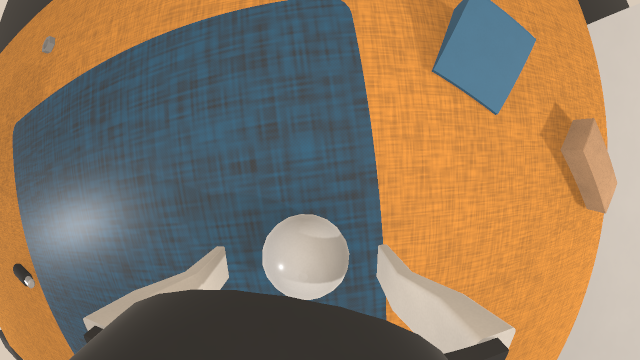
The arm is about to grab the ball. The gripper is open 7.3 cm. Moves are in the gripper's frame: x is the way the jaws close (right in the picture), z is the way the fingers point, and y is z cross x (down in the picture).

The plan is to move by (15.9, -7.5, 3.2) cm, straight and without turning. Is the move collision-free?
No
